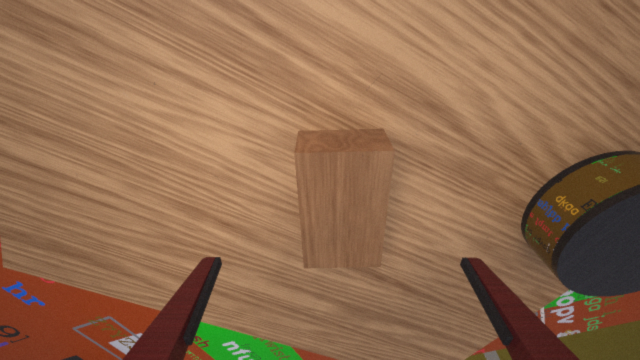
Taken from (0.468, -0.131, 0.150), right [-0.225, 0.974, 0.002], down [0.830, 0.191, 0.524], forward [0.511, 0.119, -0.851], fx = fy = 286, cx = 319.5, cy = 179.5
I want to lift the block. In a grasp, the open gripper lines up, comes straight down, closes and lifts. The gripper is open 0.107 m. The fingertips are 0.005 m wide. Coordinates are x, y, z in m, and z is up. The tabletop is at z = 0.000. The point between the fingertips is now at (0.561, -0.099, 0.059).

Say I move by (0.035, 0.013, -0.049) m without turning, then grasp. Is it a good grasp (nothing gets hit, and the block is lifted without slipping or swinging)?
Yes.

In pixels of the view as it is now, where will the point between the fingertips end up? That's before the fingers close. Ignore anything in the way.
(341, 242)

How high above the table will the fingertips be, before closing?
0.011 m

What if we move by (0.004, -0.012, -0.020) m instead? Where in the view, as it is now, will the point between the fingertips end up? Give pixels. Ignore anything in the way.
(313, 231)

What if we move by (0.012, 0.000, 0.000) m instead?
(334, 278)
